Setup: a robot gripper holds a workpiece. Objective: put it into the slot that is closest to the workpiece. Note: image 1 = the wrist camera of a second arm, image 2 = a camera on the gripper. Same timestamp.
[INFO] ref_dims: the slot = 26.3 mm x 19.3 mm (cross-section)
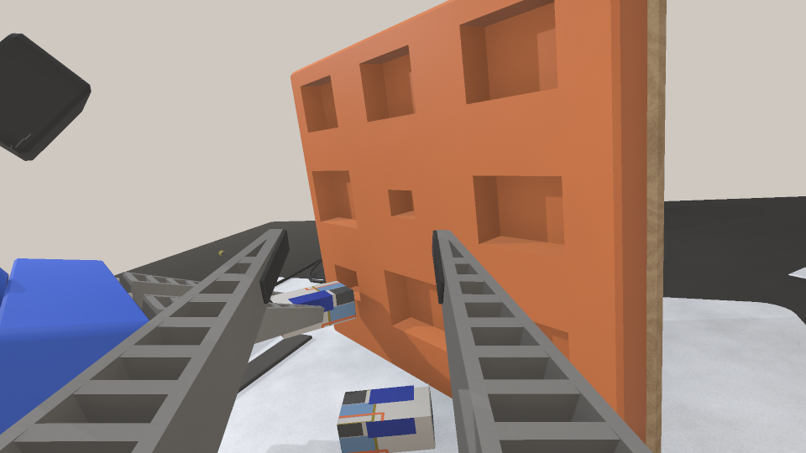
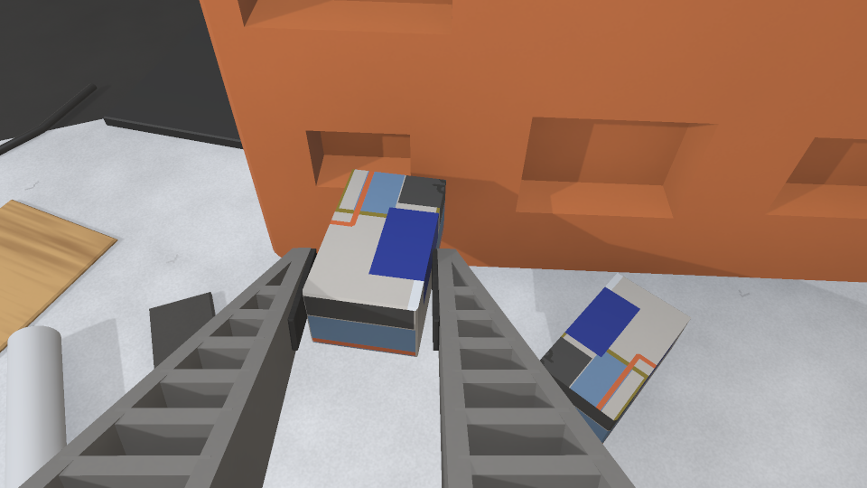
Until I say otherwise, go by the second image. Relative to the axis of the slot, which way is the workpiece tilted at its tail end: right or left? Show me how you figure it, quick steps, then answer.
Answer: Tip at [399, 199]
30 mm back along its center line: [374, 284]
If it were straight, that would be at [389, 291]
The difference has a component of 16.4 px left
At about 4.44 px/mm, that's 16.4 / 4.44 = 3.7 mm
Its tail end leans asin(3.7 / 30) = 7° that way, so its tip points right
Answer: Left
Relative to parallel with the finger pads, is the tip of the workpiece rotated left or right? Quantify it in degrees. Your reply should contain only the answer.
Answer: Right, 9 degrees
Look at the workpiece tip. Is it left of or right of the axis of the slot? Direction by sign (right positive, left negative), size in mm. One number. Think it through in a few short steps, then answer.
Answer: Tip at [399, 199], slot at [360, 161]
Gap along the axis ≈ 7.9 mm
Pushed straight in, it lands at [402, 178]
Its miss has a component of 43.4 px right
Scale that way ≈ 3.77 px/mm
Offset = 43.4 / 3.77 = 11.5 mm
Answer: 11.5
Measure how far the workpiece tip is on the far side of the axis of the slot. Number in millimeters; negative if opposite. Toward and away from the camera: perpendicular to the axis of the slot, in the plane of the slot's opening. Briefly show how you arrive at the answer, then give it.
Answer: The second image: tip at [399, 199], slot at [360, 161]
The first image: tip at [346, 298], slot at [347, 282]
Let g be the gap along the axis, d the offset away from the second image's camera, and s the offset to the right in the second image
s ≈ 11.5 mm
In the second image it looks 7.4 mm out along the axis: 0.67 g + 0.74 d - 0.04 s = 7.4
In the first image it looks 8.9 mm across the axis (down is positive): 0.86 d + 0.51 s = 8.9
Solving: g = 7.8 mm, d = 3.5 mm
Answer: 3.5
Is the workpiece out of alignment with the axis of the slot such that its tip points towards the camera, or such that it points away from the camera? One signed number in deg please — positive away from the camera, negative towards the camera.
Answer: 3
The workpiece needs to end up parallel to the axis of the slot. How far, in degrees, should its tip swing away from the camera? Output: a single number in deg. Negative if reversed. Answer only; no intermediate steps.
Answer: -3
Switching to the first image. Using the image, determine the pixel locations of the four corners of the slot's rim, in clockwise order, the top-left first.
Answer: [334, 264], [356, 271], [360, 301], [339, 292]
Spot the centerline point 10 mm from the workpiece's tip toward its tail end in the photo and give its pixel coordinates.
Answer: [330, 302]
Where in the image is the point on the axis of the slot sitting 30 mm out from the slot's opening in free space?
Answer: [303, 298]
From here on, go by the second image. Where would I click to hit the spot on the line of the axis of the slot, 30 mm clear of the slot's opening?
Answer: [344, 248]
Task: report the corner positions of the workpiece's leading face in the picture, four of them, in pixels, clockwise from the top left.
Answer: [354, 169], [444, 179], [442, 226], [359, 216]
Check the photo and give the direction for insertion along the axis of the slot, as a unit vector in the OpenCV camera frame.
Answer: [0.04, -0.75, 0.66]
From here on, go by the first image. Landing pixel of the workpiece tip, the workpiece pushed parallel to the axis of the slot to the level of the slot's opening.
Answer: [357, 294]
